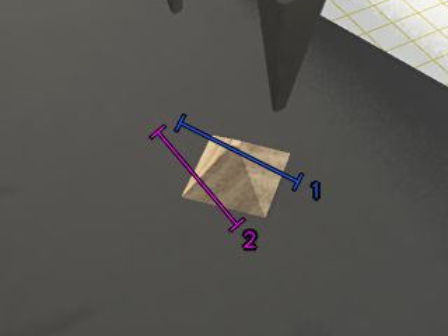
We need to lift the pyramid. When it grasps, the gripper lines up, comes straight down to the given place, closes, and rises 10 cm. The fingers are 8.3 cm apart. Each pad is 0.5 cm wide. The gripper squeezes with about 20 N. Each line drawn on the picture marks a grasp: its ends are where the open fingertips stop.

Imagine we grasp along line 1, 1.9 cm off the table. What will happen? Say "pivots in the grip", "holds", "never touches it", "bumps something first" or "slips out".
slips out
